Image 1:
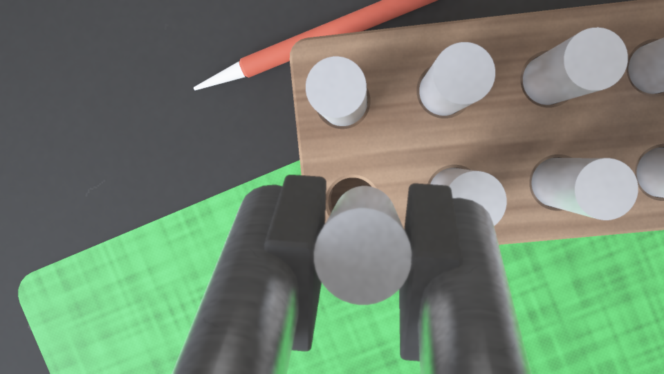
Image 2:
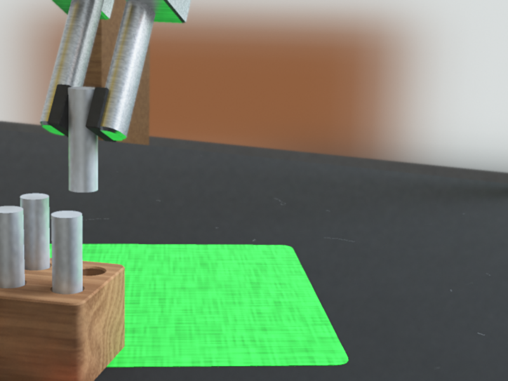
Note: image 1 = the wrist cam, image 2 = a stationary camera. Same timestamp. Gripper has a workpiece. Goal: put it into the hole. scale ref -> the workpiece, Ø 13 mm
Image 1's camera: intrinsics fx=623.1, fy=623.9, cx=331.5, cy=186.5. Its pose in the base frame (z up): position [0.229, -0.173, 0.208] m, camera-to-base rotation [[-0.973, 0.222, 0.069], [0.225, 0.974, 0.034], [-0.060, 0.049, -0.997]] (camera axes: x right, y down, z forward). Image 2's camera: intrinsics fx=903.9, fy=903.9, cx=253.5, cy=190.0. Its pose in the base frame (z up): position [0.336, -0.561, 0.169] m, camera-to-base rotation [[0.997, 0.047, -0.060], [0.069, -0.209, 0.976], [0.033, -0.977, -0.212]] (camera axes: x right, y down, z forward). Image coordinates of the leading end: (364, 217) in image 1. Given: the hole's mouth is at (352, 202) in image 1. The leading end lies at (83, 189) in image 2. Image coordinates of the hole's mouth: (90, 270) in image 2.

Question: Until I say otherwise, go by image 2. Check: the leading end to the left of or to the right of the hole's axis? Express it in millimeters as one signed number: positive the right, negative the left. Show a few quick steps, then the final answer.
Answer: Leading end at (83, 189), hole at (90, 270)
Gap along the axis ≈ 38.6 mm
Pushed straight in, it lands at (83, 269)
Its miss has a component of 6.5 px to the left
Scale that way ≈ 2.17 px/mm
Offset = 6.5 / 2.17 = 3.0 mm
Final answer: -3.0
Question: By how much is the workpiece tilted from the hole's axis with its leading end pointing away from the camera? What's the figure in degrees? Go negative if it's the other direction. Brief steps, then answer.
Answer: If it were straight, the workpiece would be seen about 78° from end-on
It's seen about 79° from end-on
Its rear end leans 79 - 78 = 1° further from the camera, so its leading end points nearer to the camera
Final answer: -1
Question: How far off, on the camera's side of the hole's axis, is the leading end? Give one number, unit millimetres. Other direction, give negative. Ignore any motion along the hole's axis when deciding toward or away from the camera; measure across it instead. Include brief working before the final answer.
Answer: Leading end at (83, 189), hole at (90, 270)
Gap along the axis ≈ 38.6 mm
Pushed straight in, it lands at (83, 269)
Its miss has a component of 1.2 px further from the camera
Scale that way ≈ 0.64 px/mm
Offset = 1.2 / 0.64 = 1.9 mm
Final answer: -1.9
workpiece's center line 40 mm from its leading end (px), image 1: (363, 248)
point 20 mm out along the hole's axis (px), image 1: (350, 208)
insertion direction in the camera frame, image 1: [0.06, -0.05, 1.00]
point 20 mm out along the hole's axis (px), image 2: (90, 229)
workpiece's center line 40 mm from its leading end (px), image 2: (83, 102)
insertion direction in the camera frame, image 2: [-0.03, 0.98, 0.21]
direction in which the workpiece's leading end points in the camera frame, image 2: [-0.04, 0.98, 0.20]
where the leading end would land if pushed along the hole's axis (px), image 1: (365, 203)
